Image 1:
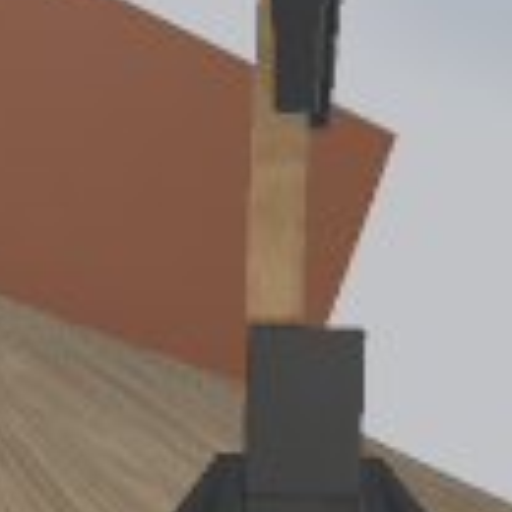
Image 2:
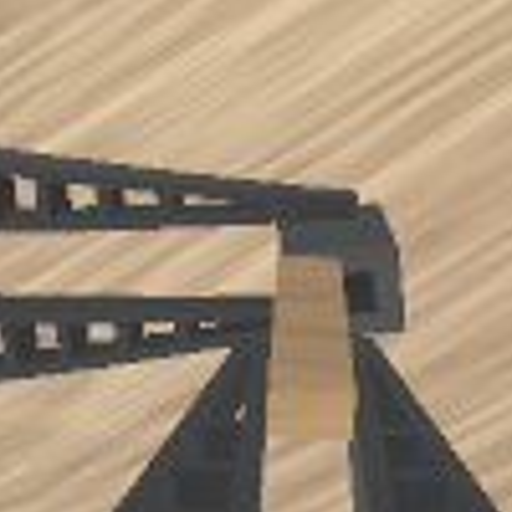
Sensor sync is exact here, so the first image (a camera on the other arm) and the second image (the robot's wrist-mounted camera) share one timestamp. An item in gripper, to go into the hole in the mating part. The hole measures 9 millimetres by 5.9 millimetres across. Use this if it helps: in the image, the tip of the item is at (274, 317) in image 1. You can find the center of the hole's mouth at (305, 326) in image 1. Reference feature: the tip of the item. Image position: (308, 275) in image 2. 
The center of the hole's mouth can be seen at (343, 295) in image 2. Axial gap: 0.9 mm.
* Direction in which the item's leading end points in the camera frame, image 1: [-0.03, 0.98, -0.18]
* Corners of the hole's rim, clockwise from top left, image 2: (307, 277), (374, 270), (378, 311), (311, 319)
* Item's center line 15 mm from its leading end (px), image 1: (278, 183)

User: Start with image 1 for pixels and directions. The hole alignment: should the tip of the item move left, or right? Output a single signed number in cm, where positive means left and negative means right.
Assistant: -0.36

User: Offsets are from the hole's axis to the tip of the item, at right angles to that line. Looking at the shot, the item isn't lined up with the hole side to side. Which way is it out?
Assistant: Left

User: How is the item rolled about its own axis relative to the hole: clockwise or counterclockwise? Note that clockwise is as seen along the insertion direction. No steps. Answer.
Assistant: Clockwise

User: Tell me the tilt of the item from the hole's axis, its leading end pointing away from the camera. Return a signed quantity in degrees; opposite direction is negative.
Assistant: 1.7

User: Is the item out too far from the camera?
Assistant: No

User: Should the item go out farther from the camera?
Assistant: Yes

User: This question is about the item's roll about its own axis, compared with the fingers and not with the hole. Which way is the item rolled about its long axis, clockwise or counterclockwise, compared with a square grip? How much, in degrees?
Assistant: 0.0°
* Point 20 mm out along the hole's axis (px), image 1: (310, 155)
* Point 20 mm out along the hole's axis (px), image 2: (354, 346)
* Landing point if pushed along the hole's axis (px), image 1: (273, 325)
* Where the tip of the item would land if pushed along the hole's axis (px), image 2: (307, 273)

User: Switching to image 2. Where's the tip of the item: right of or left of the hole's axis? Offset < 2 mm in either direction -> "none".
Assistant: Left
